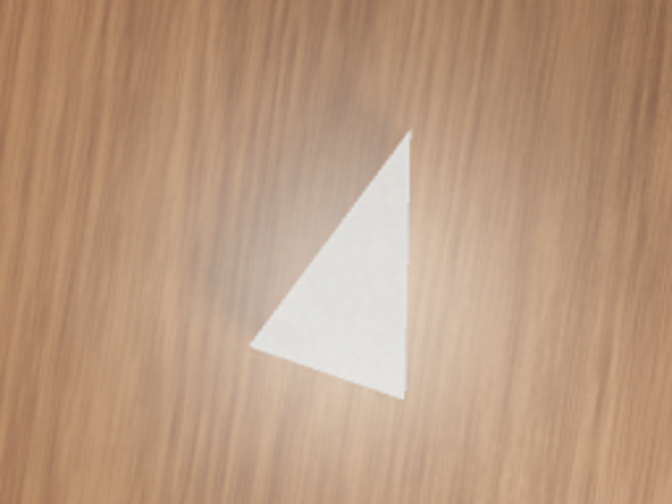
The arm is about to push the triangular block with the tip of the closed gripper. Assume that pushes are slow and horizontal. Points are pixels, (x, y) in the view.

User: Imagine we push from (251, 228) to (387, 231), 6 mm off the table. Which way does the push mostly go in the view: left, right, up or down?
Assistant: right

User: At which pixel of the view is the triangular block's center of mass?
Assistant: (354, 292)

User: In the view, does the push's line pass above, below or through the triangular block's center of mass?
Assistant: Above it

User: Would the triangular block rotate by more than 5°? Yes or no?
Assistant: Yes
